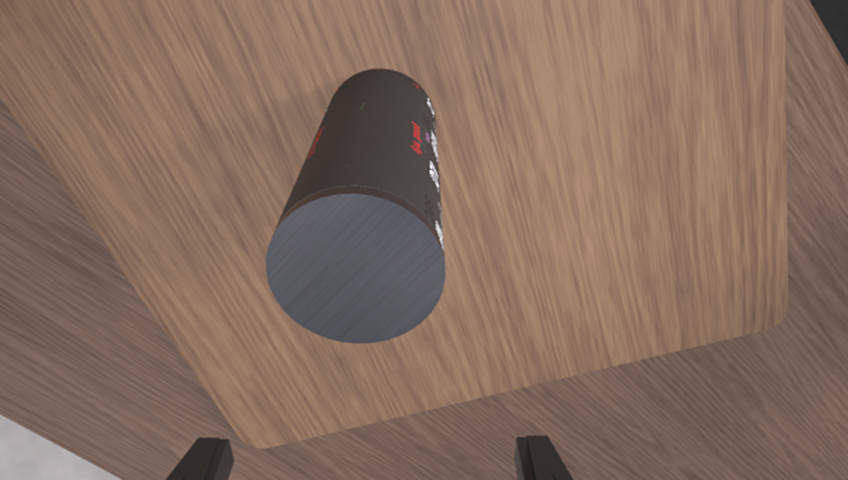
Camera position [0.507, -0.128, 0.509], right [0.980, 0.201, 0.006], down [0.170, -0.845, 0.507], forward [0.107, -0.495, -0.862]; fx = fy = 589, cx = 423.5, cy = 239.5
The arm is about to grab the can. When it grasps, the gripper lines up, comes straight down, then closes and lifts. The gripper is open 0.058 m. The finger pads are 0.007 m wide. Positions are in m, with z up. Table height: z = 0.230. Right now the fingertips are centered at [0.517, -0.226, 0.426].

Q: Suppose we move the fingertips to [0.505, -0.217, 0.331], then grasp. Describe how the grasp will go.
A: It's held firmly, and lifts cleanly.

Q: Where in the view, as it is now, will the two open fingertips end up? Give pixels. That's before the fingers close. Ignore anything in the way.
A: [275, 196] and [448, 195]

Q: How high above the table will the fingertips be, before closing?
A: 0.101 m

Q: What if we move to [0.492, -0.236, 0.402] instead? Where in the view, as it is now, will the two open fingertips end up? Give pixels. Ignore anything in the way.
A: [152, 381] and [390, 380]

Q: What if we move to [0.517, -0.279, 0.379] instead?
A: [266, 438] and [448, 437]
